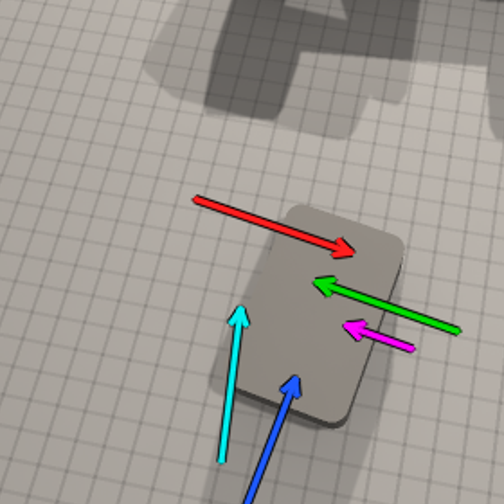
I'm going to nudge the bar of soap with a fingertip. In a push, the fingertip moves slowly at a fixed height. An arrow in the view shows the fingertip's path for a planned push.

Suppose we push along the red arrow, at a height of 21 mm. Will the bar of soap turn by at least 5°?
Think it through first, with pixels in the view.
The push goes from (196, 199) to (350, 252).
In the view, it goes mostly right.
The center of mass is at (317, 314). Projected to the push's height, it's at (316, 310).
The push's line passes above the center of mass.
Pushing right, above the center of mass, turns it clockwise.
Answer: Yes.
